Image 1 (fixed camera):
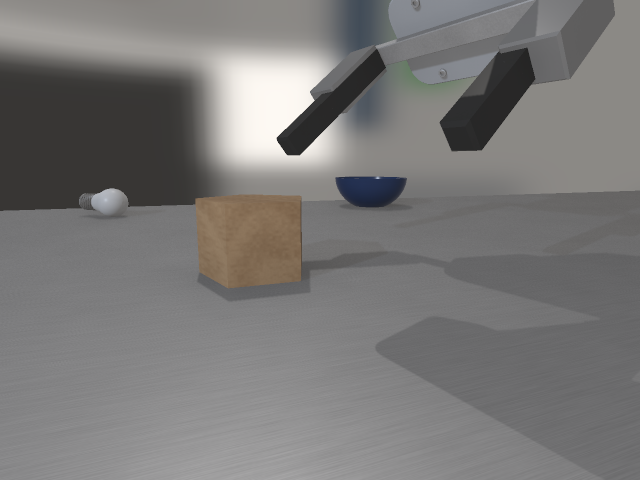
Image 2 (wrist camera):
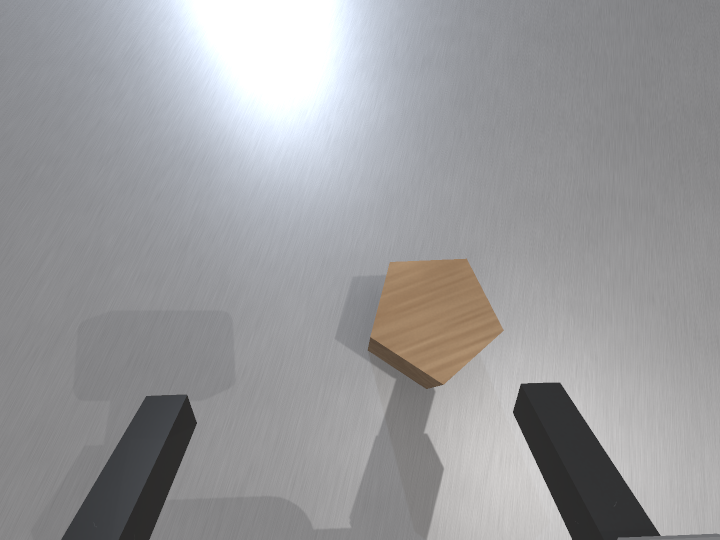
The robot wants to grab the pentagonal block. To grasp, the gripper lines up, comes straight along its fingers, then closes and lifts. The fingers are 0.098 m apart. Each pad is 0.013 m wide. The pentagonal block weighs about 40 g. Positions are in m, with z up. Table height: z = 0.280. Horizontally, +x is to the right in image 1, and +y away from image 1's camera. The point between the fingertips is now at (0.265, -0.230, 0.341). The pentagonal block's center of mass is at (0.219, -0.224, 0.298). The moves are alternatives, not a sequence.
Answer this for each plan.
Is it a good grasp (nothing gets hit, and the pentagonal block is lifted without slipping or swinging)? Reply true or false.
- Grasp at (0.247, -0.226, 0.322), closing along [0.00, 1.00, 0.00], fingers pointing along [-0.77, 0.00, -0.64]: false
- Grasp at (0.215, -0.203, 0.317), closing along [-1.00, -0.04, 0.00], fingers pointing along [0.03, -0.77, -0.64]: false
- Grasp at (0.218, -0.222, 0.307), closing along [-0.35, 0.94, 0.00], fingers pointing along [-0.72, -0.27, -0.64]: true
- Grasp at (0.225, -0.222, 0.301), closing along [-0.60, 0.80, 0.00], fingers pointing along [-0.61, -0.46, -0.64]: true
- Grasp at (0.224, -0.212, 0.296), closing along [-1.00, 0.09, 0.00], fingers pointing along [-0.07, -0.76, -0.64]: true
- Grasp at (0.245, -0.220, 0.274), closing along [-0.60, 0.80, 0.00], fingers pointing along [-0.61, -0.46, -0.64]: false
